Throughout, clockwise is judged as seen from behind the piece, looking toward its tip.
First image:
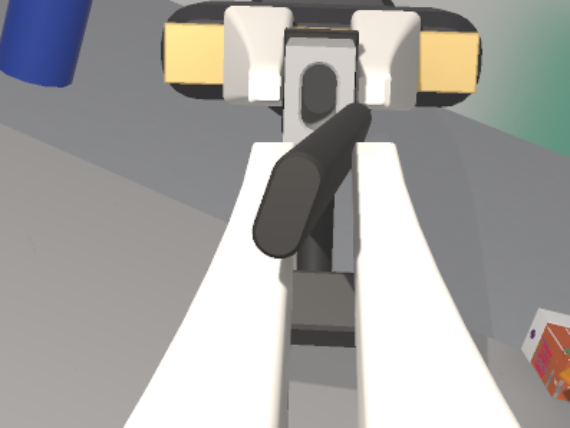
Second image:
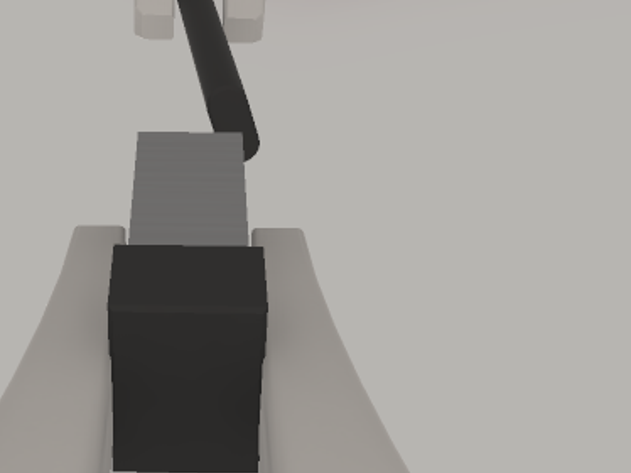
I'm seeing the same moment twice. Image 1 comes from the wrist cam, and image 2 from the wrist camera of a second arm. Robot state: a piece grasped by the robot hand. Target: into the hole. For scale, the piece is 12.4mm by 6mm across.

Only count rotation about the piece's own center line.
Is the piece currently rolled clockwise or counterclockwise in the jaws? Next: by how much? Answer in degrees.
Clockwise, 19.5°
